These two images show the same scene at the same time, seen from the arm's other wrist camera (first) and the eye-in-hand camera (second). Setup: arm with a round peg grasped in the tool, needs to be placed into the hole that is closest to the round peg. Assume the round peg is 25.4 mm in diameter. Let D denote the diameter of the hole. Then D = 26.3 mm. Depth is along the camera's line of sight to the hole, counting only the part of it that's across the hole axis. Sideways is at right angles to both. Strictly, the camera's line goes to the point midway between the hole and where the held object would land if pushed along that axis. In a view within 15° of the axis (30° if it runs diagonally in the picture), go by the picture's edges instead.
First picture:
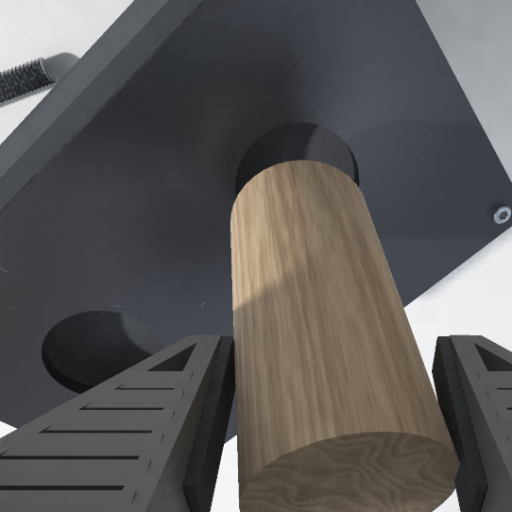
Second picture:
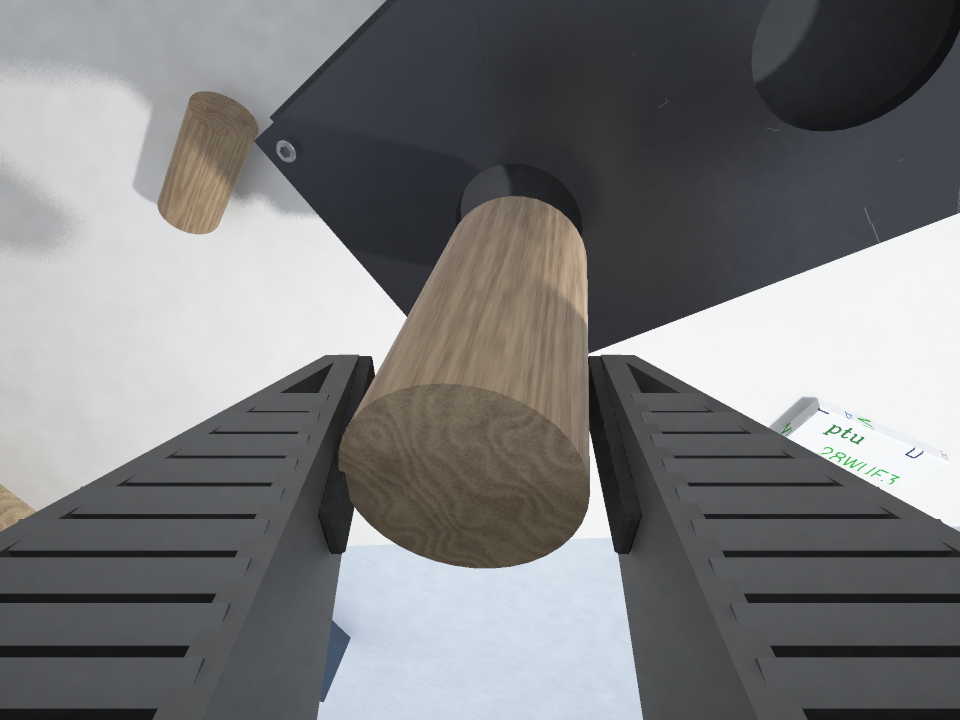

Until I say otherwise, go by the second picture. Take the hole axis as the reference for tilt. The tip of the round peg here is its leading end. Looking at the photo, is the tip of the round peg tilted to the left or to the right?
To the left.

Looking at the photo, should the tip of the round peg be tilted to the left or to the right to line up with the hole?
To the right.

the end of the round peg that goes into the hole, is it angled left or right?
left

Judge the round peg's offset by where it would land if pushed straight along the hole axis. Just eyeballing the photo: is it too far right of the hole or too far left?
It's too far right.

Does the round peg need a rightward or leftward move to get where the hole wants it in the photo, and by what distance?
Leftward, 2.6 mm

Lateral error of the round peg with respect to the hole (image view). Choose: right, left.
Right

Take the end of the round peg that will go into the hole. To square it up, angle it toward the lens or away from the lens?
Toward the lens

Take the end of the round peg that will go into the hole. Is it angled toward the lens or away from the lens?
Away from the lens

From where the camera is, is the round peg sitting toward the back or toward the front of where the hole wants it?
front

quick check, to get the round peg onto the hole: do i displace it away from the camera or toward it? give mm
away from the camera, 1.3 mm
